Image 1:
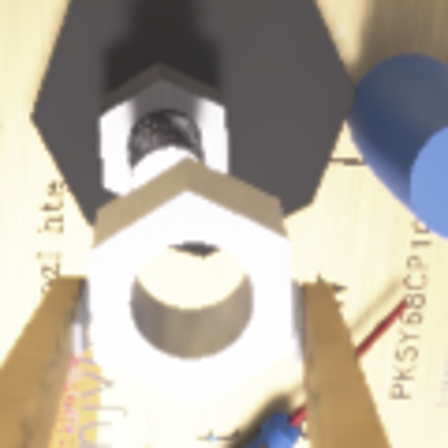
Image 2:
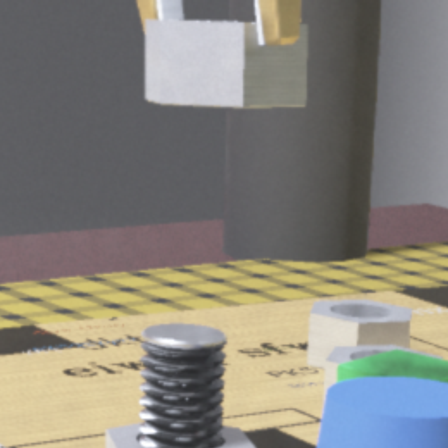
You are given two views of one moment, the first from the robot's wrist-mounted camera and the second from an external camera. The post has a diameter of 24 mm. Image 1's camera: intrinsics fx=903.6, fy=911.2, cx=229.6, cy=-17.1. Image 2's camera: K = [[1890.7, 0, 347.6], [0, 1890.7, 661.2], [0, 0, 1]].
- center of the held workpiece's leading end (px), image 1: (191, 253)
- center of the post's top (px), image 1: (170, 186)
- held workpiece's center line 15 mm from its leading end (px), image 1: (192, 287)
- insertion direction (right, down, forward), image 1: [-0.12, -0.18, 0.98]
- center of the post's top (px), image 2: (184, 332)
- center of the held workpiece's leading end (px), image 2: (225, 103)
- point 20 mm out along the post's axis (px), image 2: (186, 258)
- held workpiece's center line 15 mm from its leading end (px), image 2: (225, 43)
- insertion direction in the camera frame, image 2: [-0.06, 0.92, 0.38]
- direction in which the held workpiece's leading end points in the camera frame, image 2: [-0.03, 0.95, 0.32]
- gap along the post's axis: 60.2 mm
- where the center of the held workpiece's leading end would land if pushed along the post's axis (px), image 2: (216, 329)
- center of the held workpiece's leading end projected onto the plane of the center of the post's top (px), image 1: (174, 150)
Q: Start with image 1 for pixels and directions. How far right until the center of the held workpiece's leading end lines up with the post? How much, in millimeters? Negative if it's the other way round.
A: -2.6
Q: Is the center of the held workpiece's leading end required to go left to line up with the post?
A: yes
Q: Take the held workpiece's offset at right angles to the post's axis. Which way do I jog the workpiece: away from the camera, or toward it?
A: away
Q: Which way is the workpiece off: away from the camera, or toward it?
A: toward
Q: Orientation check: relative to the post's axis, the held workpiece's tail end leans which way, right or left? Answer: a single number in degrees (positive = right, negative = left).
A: -3.9
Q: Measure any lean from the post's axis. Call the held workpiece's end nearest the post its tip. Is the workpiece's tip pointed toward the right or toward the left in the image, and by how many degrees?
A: Toward the right, 3.9°
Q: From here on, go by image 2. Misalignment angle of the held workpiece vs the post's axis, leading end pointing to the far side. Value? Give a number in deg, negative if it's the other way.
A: -3.8
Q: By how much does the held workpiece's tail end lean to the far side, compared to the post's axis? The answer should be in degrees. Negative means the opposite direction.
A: 3.8
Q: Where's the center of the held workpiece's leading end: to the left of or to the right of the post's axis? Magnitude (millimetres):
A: 8.8 mm right
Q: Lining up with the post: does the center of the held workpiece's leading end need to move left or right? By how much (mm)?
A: 8.8 mm left
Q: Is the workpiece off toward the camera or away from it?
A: away
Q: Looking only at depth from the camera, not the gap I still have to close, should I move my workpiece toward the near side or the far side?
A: Toward the near side.
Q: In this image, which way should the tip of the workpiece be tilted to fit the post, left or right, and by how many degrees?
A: Left, 1.7 degrees
